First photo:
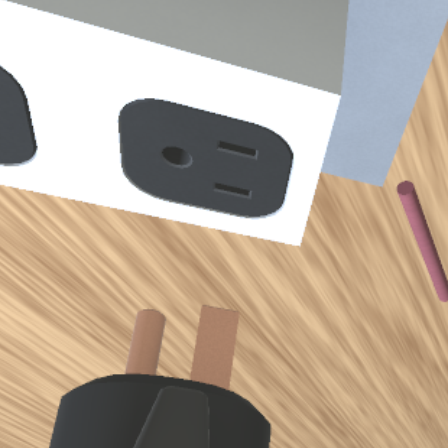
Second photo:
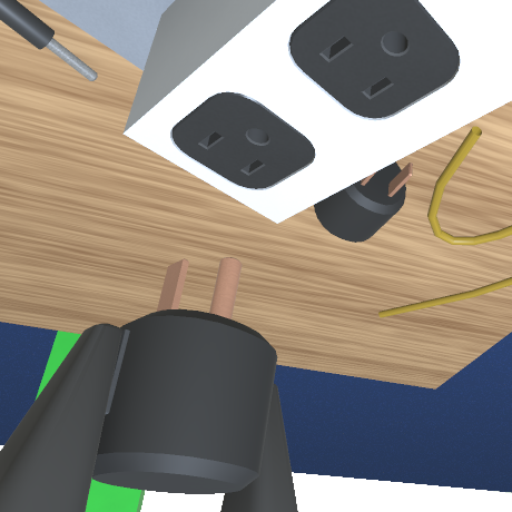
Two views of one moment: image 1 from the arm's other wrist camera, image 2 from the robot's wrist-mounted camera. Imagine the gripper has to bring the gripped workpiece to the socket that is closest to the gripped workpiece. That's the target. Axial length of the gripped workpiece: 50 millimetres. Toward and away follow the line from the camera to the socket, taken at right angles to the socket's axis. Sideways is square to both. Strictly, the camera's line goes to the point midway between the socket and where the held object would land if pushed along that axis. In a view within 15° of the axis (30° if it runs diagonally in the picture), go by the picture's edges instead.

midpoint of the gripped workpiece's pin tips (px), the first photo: (187, 320)
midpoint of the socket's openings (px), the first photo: (207, 164)
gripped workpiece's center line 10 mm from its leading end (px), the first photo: (179, 369)
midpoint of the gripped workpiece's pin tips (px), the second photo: (216, 268)
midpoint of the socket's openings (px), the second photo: (244, 146)
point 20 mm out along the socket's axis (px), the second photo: (230, 210)
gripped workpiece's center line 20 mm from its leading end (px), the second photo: (199, 346)
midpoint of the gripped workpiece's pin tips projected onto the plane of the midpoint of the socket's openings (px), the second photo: (241, 148)
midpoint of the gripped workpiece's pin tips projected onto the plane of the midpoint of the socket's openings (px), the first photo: (213, 166)
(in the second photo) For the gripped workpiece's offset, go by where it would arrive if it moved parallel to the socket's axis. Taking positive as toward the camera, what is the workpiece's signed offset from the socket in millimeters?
-0.9 mm
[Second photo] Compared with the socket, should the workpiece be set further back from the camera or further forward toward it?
Further forward
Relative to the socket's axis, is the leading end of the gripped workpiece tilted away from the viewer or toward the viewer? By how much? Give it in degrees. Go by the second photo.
0 degrees
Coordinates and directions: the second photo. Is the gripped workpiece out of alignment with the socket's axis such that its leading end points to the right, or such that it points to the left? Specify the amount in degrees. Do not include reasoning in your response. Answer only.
0 degrees
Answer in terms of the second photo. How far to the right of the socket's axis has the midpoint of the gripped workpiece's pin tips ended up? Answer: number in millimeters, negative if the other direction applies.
-0.5
